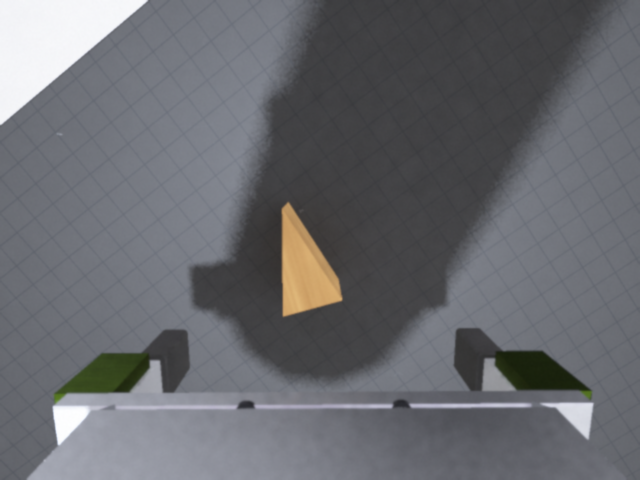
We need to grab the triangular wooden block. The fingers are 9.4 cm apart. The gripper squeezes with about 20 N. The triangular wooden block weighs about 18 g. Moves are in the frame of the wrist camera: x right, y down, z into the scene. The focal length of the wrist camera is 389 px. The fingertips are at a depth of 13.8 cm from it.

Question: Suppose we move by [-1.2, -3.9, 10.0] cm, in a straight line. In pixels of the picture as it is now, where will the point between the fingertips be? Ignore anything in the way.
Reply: [301, 239]

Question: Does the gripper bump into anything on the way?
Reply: Yes
